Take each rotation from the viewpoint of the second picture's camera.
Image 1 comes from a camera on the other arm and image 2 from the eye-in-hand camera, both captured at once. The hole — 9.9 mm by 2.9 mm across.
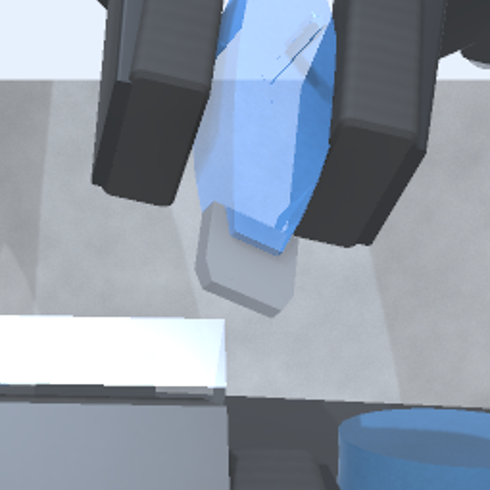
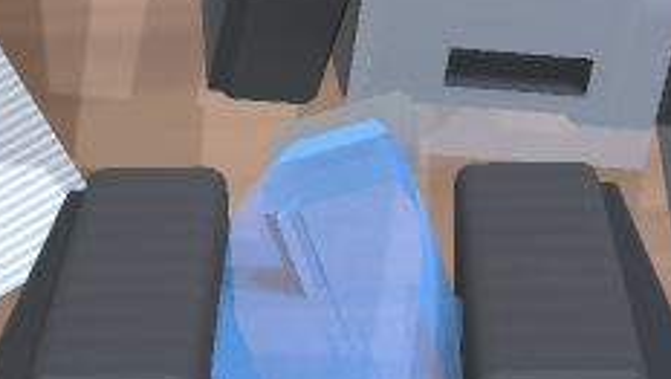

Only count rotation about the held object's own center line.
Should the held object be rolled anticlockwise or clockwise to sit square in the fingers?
clockwise

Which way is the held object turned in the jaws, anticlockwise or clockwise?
anticlockwise
